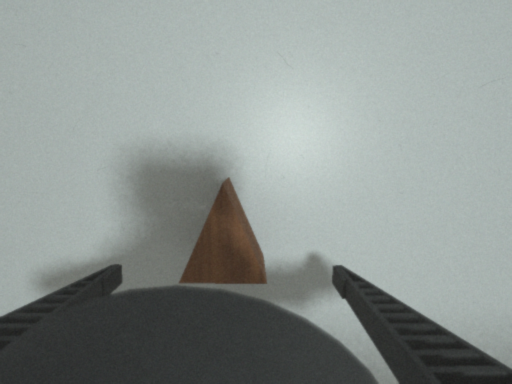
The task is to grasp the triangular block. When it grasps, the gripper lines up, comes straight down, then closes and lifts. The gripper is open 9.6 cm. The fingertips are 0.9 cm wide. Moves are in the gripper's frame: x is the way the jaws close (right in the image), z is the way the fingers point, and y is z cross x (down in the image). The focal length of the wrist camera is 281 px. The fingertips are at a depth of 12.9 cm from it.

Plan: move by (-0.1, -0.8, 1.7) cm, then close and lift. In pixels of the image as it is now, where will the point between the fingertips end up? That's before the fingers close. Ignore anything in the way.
(228, 244)

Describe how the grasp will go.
It's held firmly, and lifts cleanly.

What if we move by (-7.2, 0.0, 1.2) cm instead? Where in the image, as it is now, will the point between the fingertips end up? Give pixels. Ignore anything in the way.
(83, 263)

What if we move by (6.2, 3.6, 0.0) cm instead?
(358, 346)
